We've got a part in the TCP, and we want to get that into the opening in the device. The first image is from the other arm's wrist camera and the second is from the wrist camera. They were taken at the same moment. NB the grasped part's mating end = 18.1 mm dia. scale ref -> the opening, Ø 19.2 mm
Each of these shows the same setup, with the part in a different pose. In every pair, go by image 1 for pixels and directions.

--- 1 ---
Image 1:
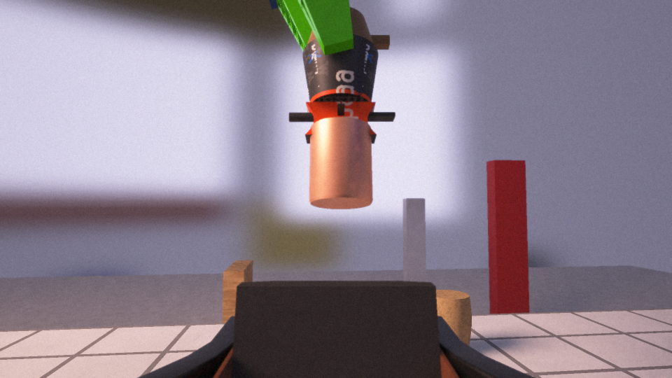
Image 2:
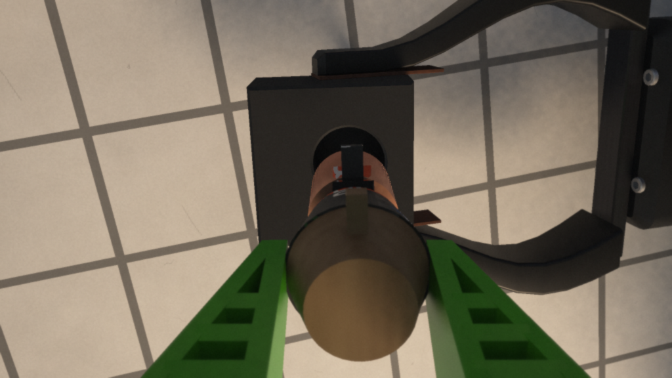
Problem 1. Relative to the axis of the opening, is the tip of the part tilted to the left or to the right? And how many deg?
0.0°
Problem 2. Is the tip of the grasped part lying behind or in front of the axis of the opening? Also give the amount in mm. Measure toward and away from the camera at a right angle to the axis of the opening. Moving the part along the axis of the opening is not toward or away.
0.0 mm
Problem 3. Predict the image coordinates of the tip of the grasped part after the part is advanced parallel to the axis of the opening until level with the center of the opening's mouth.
(341, 281)

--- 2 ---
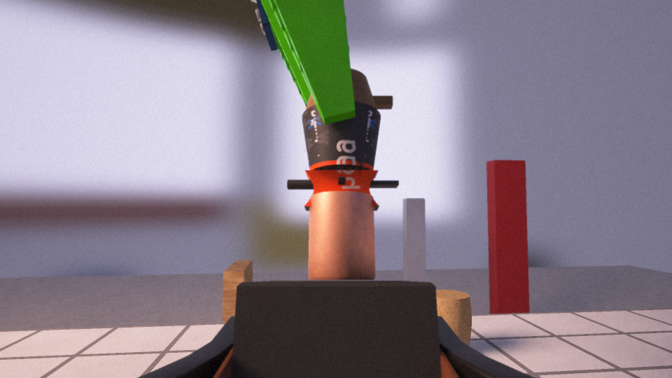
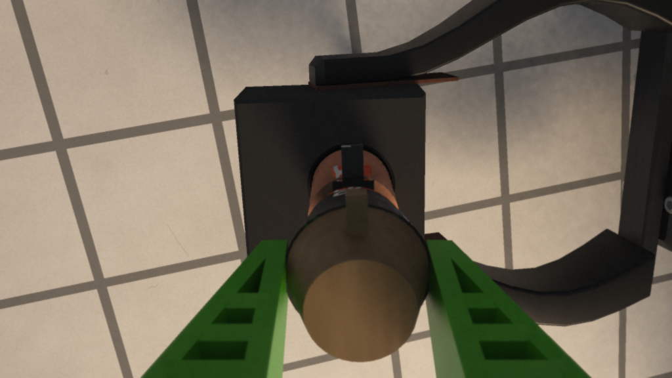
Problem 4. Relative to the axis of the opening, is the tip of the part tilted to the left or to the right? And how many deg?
0.0°
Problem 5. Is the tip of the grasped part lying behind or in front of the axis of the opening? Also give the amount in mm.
0.0 mm
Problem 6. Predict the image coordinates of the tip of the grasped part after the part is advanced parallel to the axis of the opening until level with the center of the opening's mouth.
(341, 281)

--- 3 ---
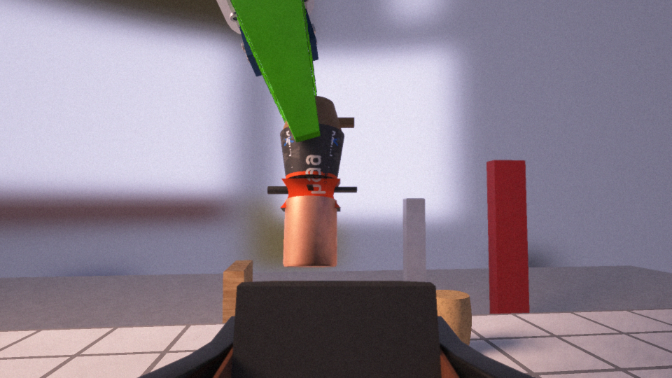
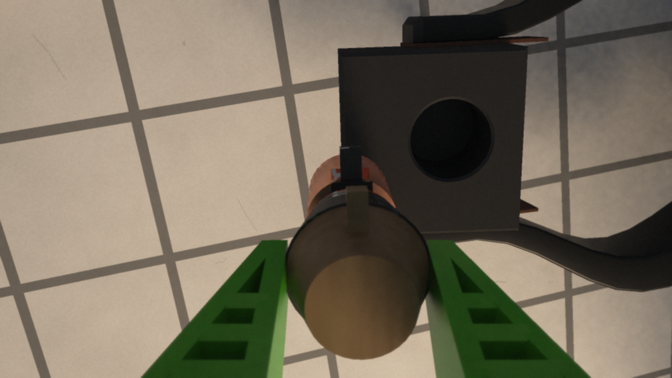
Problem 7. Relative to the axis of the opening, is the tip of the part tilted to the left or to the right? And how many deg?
0.0°
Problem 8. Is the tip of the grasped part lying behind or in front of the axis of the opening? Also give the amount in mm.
Behind, 25.0 mm
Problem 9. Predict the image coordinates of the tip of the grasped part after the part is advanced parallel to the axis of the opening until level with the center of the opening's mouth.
(310, 280)

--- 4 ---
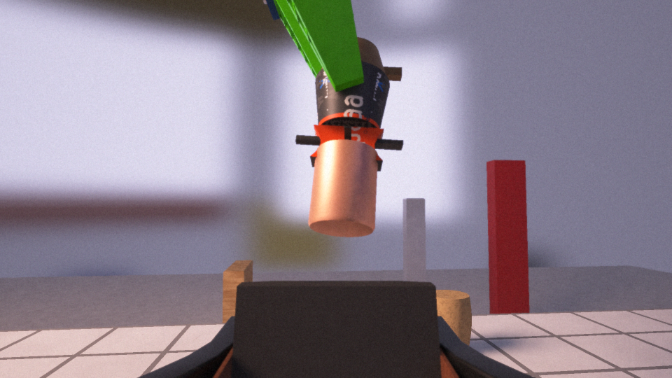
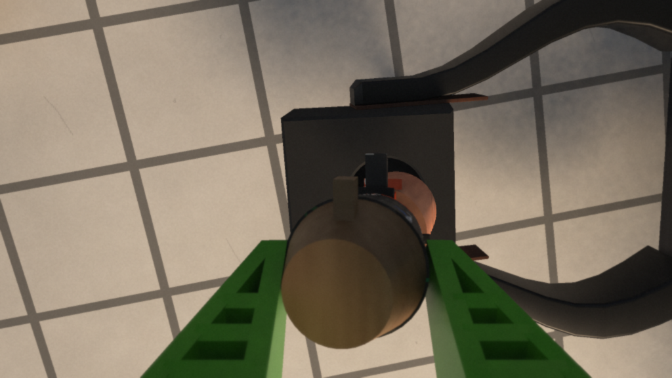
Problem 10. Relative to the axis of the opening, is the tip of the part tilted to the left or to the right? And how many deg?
Left, 4.5°
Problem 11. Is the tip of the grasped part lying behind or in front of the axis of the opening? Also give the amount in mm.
In front, 2.9 mm
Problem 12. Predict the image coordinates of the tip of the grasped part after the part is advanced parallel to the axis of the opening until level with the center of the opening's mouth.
(341, 281)

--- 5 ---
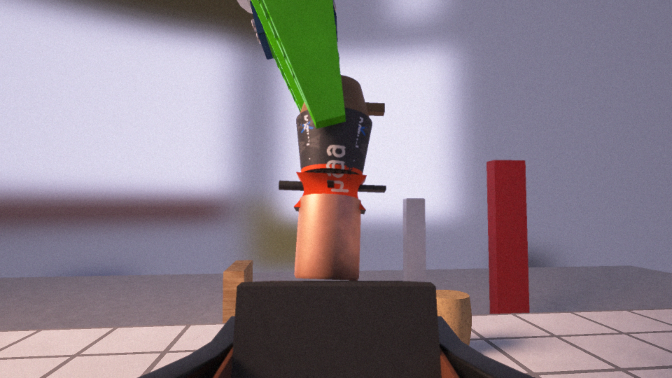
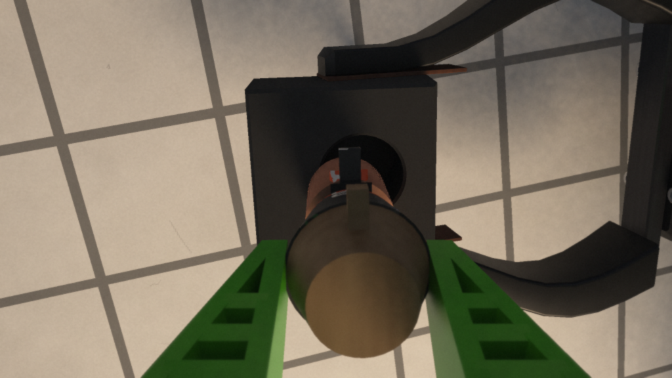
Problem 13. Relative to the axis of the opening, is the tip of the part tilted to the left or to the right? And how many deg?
Left, 2.5°
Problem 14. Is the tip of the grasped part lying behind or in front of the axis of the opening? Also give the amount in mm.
Behind, 3.9 mm
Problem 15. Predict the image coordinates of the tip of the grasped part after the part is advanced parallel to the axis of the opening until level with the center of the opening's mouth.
(326, 281)
